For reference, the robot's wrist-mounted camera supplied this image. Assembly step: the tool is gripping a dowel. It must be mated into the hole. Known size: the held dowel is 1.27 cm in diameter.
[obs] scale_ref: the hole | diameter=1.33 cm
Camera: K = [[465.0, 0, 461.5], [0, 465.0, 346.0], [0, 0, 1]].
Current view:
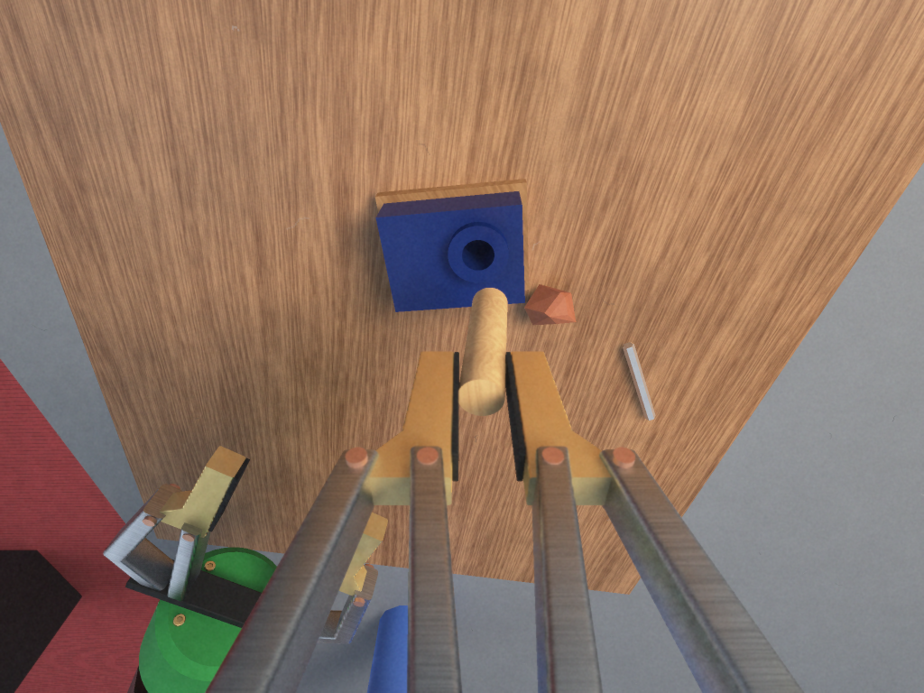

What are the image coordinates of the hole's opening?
(478, 255)
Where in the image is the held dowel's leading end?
(489, 303)
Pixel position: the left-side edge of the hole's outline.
(461, 255)
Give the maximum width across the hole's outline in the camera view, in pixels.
33 px
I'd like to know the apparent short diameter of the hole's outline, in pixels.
30 px
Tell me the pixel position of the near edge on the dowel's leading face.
(490, 287)
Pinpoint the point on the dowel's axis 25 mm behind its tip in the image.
(486, 341)
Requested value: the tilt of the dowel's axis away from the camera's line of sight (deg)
28.8°
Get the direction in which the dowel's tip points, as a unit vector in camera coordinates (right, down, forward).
[0.10, -0.56, 0.82]
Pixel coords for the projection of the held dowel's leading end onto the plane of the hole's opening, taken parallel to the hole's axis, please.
(489, 269)
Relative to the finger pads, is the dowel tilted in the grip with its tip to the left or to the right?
Right
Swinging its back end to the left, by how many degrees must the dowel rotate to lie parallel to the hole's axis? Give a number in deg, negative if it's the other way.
-3.4
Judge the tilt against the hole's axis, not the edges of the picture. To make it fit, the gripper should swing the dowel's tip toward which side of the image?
Left
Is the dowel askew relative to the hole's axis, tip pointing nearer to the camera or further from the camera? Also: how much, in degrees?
Further, 0.2°
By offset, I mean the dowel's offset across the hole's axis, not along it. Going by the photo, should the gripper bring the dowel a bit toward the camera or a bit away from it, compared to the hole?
A bit toward the camera, 6.1 mm.
